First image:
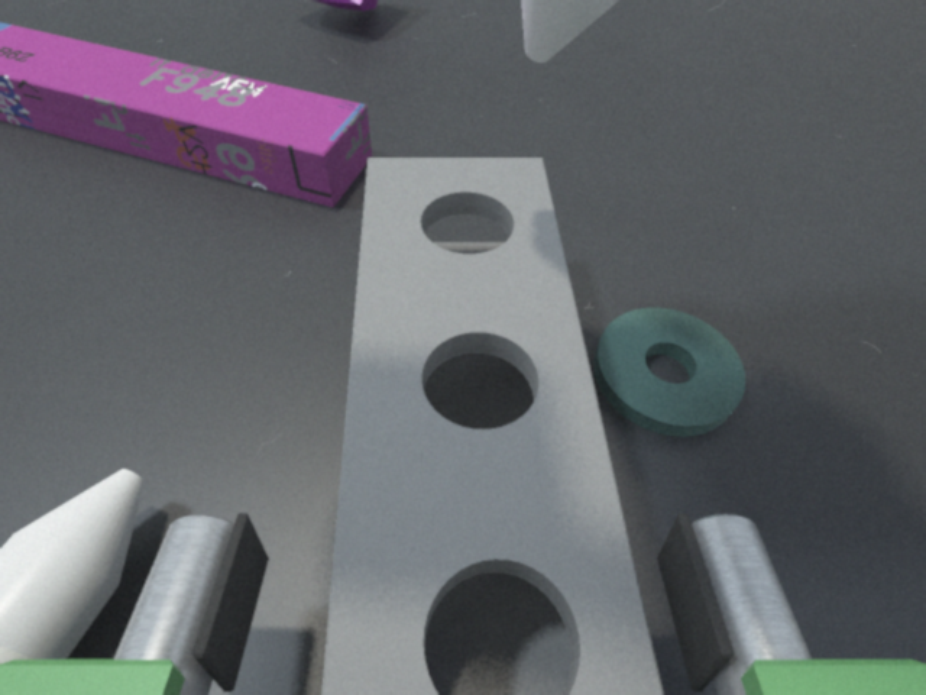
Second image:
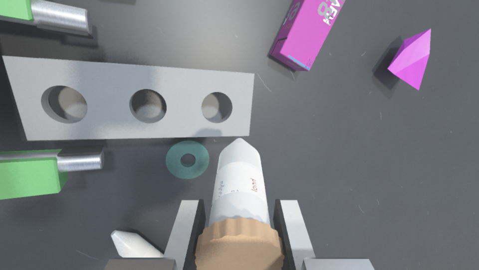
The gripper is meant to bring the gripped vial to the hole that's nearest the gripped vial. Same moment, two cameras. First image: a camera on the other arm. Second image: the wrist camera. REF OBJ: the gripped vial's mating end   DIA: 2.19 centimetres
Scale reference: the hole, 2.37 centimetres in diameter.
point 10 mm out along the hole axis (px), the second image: (219, 110)
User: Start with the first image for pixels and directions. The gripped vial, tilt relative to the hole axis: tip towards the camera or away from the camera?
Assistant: away
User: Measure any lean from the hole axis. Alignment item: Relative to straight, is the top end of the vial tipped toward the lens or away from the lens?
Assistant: The top end is tipped 13° toward the lens.
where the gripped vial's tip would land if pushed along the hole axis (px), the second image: (226, 125)
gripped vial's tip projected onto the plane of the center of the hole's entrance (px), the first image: (517, 201)
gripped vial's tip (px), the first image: (537, 52)
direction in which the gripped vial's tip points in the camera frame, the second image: [0.00, -0.50, 0.87]
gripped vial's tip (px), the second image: (239, 141)
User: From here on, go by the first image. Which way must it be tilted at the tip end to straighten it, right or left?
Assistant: right
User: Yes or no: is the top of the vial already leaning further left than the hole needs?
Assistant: no
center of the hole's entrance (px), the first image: (467, 221)
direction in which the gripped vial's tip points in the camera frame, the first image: [-0.23, 0.38, 0.90]
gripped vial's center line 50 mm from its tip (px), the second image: (239, 205)
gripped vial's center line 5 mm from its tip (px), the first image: (546, 31)
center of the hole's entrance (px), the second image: (217, 107)
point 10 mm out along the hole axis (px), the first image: (469, 188)
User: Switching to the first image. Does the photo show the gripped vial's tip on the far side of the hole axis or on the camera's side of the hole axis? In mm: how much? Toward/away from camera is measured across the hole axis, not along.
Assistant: far side, 9.7 mm
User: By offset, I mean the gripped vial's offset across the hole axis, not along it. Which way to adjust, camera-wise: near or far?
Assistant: Near.
